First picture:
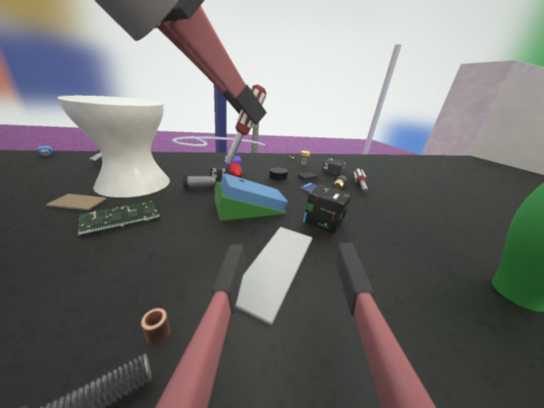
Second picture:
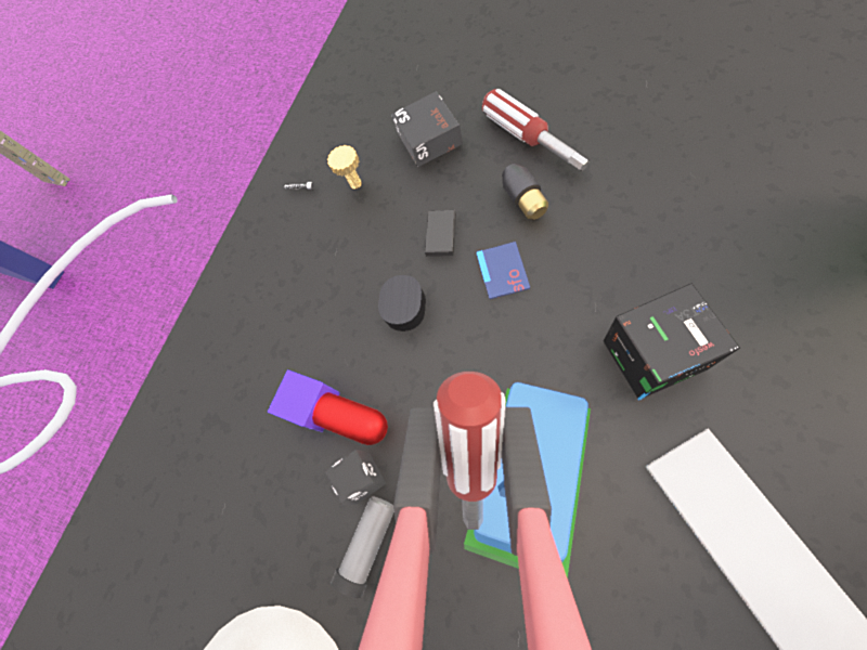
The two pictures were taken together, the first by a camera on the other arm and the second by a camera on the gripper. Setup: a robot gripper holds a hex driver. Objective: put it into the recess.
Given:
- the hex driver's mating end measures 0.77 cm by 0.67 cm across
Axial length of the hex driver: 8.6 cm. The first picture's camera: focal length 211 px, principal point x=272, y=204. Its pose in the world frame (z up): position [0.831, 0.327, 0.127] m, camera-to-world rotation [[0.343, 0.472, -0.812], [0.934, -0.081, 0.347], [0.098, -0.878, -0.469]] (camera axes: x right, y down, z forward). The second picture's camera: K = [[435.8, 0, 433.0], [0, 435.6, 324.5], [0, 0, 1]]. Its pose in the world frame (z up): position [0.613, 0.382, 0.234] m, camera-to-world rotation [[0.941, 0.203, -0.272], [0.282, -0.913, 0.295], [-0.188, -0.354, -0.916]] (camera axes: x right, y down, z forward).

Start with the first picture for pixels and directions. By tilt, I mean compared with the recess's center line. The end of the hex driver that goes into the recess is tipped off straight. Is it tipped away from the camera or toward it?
toward
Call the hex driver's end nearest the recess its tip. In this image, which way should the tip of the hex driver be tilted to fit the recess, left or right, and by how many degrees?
Right, 3 degrees
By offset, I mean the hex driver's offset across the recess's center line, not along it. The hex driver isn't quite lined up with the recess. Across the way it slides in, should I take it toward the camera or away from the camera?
toward
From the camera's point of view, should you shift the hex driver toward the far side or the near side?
The near side
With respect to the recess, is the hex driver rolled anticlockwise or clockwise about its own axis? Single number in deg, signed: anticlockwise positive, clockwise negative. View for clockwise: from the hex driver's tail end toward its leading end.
17
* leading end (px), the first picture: x=227, y=163
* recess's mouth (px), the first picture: x=241, y=180
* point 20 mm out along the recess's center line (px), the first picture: x=248, y=165
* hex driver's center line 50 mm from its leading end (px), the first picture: x=246, y=120
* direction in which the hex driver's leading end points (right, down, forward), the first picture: [-0.45, 0.85, 0.28]
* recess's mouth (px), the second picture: x=506, y=489
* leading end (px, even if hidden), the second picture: x=473, y=521
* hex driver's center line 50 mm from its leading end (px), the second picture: x=471, y=460
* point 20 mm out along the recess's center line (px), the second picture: x=509, y=471
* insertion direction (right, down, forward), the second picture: [0.08, 0.64, 0.76]
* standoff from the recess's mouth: 12.6 mm
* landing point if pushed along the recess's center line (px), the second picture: x=473, y=530
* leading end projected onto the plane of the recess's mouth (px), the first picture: x=223, y=173
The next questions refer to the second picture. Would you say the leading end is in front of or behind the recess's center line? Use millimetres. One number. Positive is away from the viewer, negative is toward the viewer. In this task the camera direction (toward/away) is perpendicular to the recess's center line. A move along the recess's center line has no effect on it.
-18.2
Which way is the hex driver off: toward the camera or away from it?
Toward the camera, 18.2 mm.
